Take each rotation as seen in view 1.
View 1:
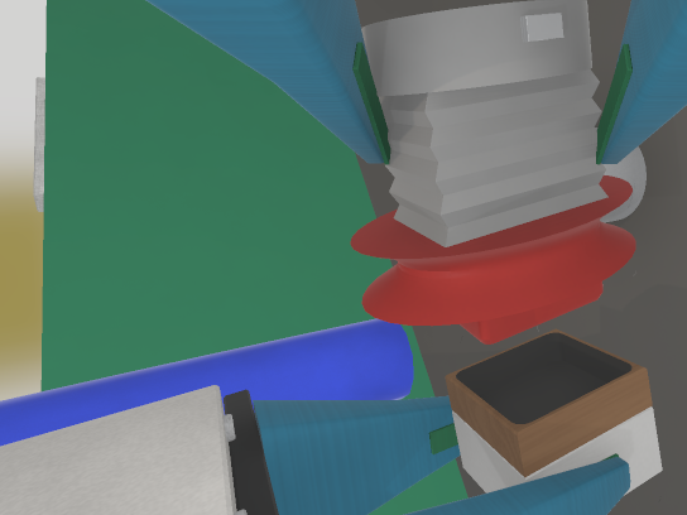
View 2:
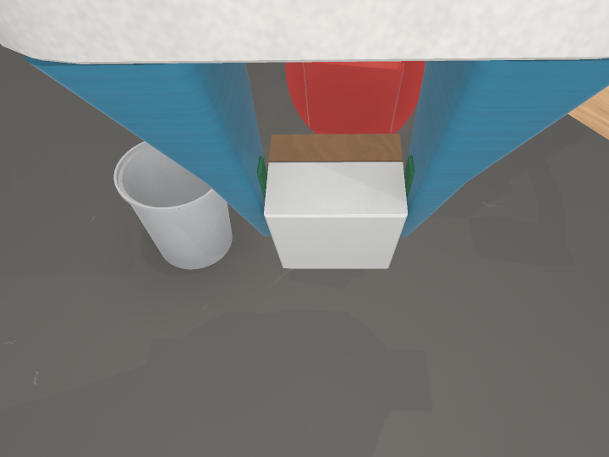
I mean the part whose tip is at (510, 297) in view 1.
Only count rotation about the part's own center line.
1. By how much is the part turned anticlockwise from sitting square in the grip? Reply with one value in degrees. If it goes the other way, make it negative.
30.5

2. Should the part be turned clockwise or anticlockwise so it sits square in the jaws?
Clockwise
